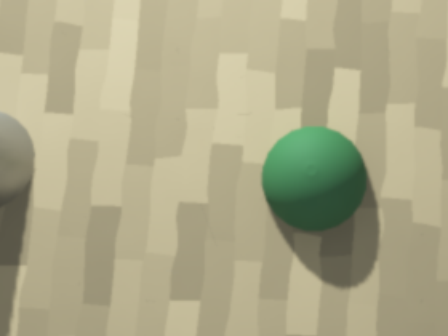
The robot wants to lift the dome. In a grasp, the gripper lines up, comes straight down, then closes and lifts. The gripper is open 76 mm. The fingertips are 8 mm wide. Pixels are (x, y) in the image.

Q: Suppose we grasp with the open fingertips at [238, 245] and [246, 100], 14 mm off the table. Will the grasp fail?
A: Yes.
